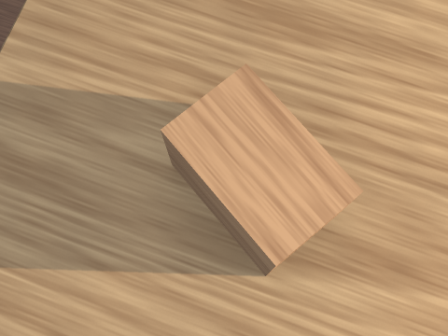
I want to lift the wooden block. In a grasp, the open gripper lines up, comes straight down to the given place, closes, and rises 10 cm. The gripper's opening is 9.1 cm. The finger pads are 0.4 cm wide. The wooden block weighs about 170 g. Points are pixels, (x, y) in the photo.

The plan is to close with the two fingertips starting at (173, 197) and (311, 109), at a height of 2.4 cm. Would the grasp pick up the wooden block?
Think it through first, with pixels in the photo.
Way in: clear.
The fingers overlap it by 4.0 cm from their tips.
Width at the pads: 5.4 cm
Once gripped, the pads press on it head-on.
Weight: about 170 g
Center of mass: (256, 176), 1.6 cm horizontally from the middle of where it's gripped
The pads can hold that.
Answer: Yes
